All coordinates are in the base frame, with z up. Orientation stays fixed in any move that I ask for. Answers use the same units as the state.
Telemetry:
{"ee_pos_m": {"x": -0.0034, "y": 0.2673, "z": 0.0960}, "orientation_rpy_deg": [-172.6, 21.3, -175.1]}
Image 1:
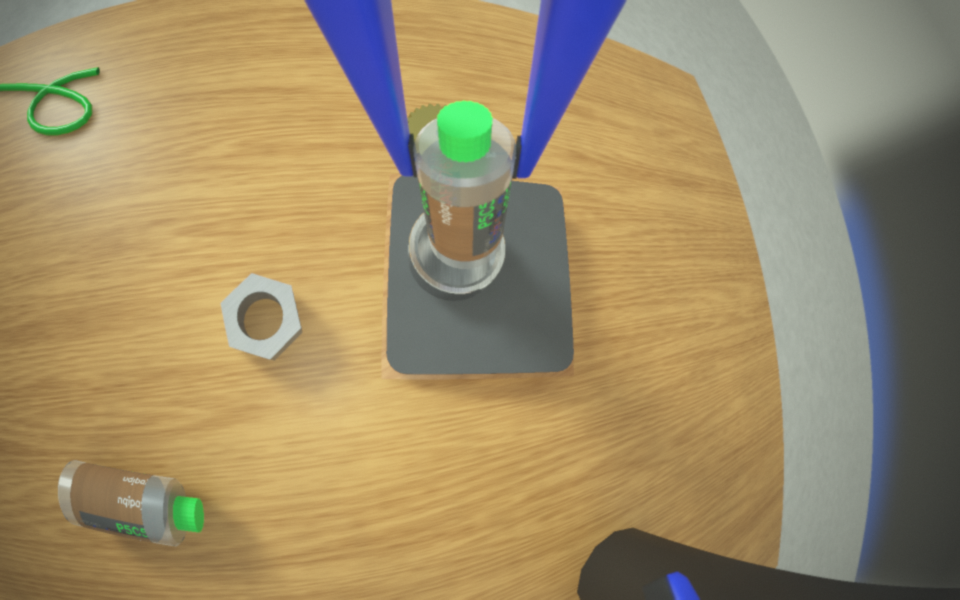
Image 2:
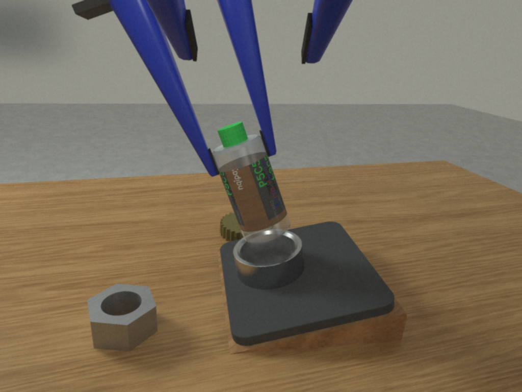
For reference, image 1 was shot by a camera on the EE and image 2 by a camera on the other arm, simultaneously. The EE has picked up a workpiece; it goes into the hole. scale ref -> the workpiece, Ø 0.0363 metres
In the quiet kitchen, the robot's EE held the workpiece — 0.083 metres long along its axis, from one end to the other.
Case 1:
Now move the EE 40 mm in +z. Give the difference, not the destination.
{"x": 0.0000, "y": 0.0000, "z": 0.0400}
